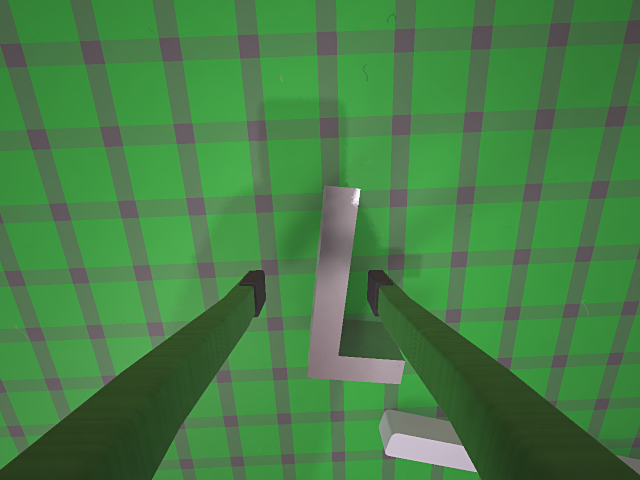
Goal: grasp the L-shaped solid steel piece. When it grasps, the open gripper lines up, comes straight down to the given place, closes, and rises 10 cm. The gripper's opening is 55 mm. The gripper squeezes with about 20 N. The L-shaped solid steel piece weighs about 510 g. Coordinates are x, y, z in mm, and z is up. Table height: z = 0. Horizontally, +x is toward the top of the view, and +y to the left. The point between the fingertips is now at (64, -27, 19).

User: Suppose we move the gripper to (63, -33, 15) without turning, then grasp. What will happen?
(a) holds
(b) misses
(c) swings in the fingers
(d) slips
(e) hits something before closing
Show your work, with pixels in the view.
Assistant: Open fingertips: (276, 284) and (374, 283)
Their height above the table: 15 mm
Way in: clear.
The fingers overlap it by 20 mm from their tips.
Width at the pads: 15 mm
Once gripped, the pads press on it head-on.
Weight: about 510 g
Center of mass: (338, 297), 9 mm horizontally from the middle of where it's gripped
The pads can hold that.
Answer: a

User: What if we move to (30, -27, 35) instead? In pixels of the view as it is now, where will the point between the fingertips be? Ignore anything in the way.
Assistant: (316, 362)

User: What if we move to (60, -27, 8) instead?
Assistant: (316, 284)

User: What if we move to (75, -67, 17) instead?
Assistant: (389, 264)
